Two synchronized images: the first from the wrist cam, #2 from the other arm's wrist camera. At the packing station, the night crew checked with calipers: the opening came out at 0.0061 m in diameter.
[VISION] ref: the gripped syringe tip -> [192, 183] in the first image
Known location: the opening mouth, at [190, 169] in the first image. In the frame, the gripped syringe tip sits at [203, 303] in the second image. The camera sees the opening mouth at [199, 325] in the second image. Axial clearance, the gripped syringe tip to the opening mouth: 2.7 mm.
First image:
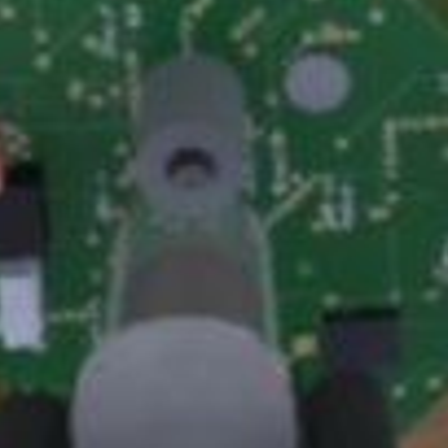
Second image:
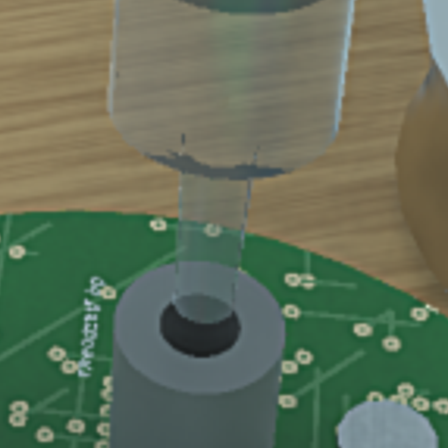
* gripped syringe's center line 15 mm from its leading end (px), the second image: [219, 141]
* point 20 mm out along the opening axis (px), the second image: [214, 137]
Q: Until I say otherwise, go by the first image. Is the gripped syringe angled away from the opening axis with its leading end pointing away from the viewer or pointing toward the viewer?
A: away
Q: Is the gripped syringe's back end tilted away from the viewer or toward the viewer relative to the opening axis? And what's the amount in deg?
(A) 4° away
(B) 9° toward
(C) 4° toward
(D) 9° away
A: B
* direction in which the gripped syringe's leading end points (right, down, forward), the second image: [-0.03, 0.87, 0.49]
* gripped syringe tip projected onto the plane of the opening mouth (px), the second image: [201, 327]
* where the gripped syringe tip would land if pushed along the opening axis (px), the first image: [192, 170]
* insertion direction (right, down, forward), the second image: [0.00, 0.79, 0.62]
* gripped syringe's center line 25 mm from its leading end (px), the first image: [191, 286]
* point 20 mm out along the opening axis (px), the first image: [189, 273]
